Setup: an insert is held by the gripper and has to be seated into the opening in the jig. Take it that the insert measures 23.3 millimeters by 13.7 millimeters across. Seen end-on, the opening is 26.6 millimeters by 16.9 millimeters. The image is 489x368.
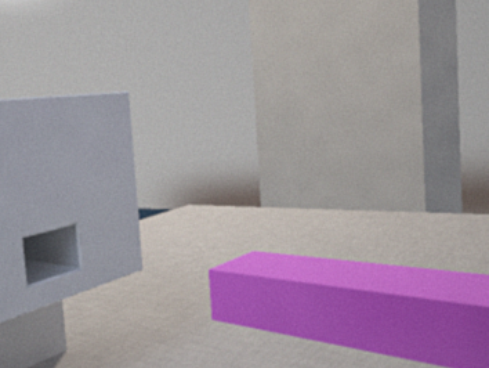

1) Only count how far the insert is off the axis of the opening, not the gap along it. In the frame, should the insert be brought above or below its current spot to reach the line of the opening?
Above
